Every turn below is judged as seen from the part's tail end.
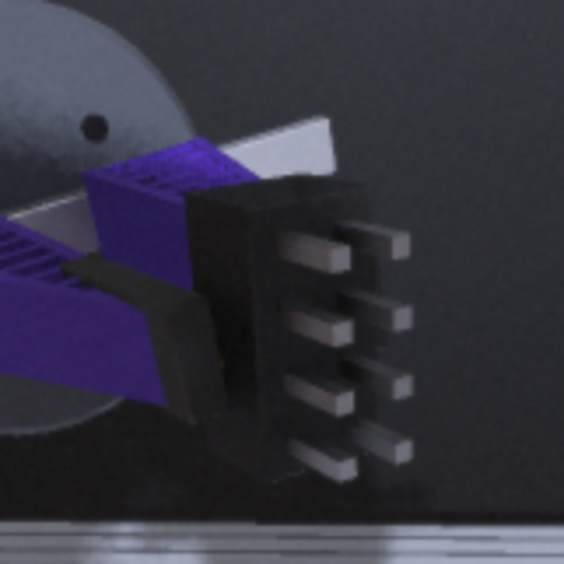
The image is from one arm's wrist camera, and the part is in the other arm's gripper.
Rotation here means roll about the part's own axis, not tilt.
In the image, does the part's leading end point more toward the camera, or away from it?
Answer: Toward

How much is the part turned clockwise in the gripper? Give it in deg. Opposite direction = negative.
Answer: -7.0
